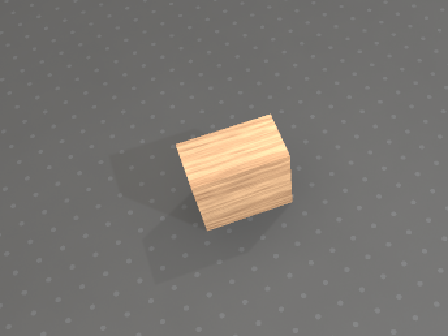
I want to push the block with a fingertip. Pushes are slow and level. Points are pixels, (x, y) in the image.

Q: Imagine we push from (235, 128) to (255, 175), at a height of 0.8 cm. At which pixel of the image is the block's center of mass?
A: (237, 174)

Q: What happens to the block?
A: It slides, and turns clockwise by about 40° (seen from above).
